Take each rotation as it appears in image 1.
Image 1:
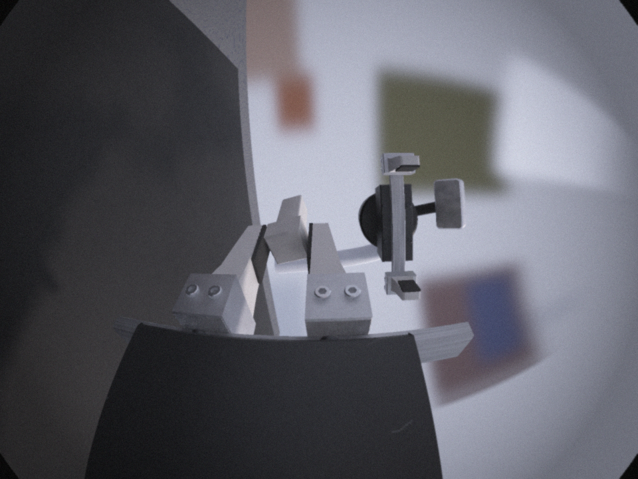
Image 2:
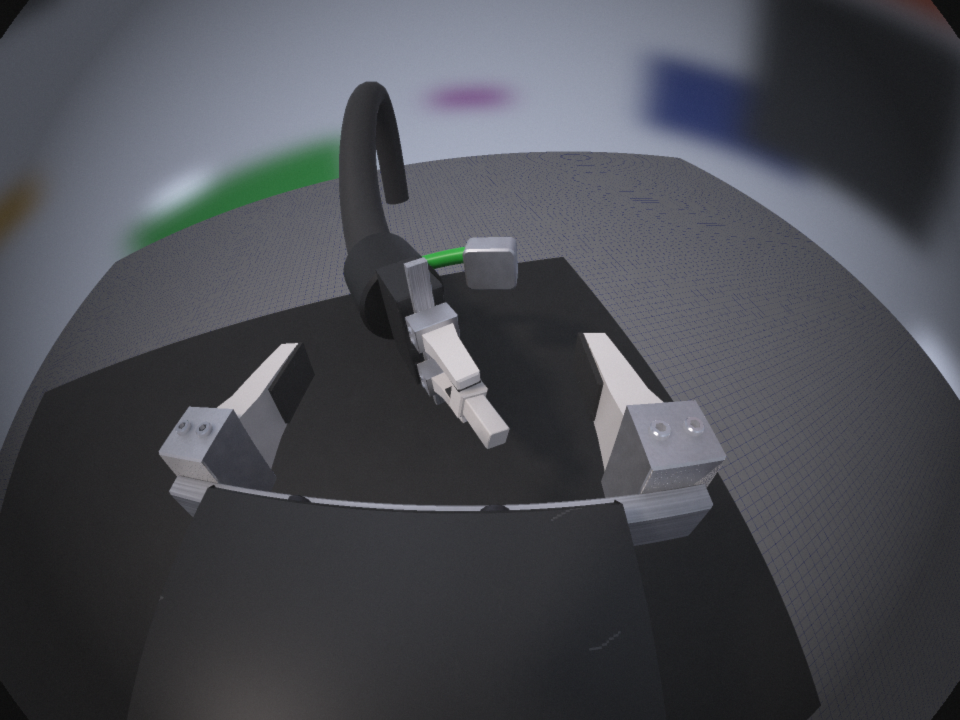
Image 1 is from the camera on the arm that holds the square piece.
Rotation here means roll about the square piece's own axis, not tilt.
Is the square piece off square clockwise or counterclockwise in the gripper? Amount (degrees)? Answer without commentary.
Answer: counterclockwise, 14°
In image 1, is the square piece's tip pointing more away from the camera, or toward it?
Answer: away
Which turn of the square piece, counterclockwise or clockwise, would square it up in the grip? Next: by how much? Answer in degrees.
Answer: clockwise, 14°
